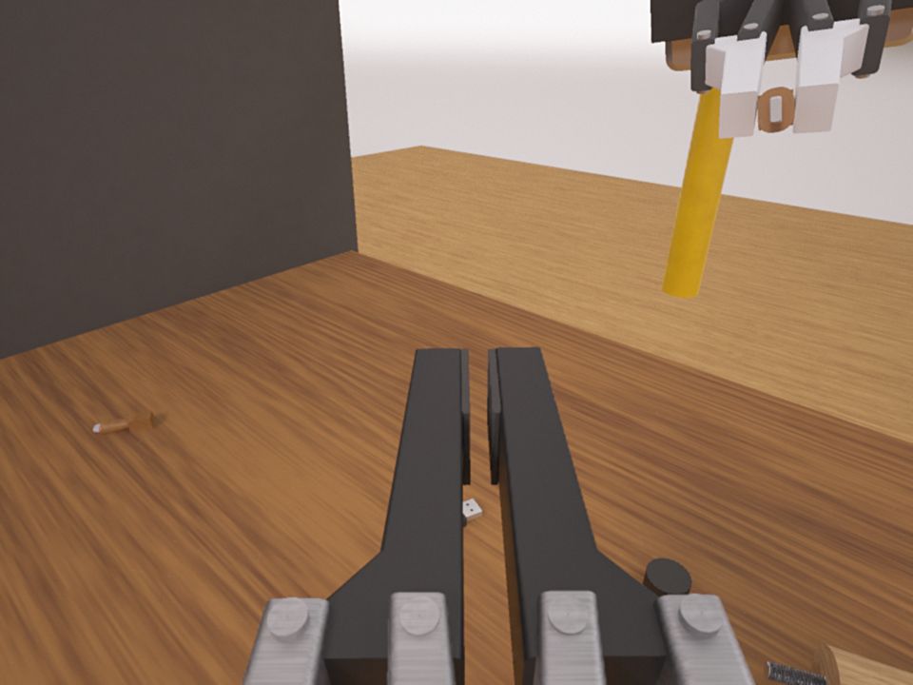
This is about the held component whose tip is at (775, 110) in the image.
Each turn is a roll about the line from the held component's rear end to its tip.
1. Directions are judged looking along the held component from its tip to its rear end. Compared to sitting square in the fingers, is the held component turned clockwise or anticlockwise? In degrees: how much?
anticlockwise, 6 deg
